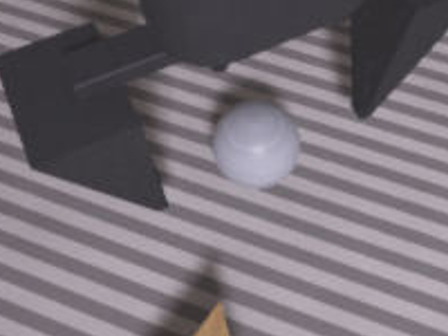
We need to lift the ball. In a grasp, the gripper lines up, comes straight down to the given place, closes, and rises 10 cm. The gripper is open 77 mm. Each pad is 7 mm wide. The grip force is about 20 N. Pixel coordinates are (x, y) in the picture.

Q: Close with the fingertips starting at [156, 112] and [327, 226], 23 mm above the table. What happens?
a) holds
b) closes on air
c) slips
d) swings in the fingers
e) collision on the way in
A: c
